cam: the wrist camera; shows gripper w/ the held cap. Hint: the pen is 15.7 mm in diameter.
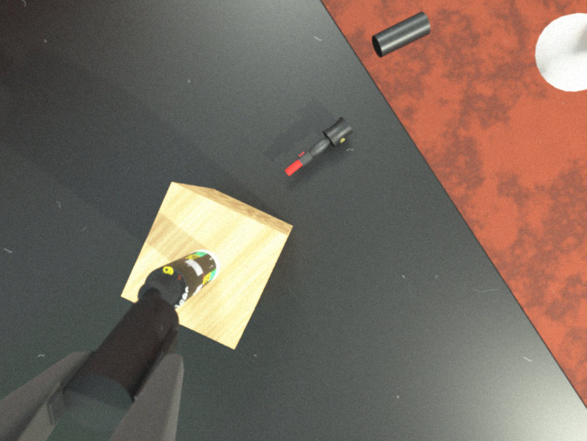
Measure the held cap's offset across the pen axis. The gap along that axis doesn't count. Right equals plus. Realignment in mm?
-6.7 mm
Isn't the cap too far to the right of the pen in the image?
Yes
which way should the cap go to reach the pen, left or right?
left
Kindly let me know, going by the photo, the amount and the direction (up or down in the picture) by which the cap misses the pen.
Down, 5.5 mm
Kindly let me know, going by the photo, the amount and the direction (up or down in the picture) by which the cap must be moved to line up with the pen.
Up, 5.5 mm
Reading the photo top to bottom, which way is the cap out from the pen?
Toward the bottom
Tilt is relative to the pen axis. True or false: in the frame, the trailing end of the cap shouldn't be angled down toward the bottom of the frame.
True
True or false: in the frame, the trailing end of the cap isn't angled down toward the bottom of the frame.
False
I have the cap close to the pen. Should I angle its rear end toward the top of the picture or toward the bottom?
Top
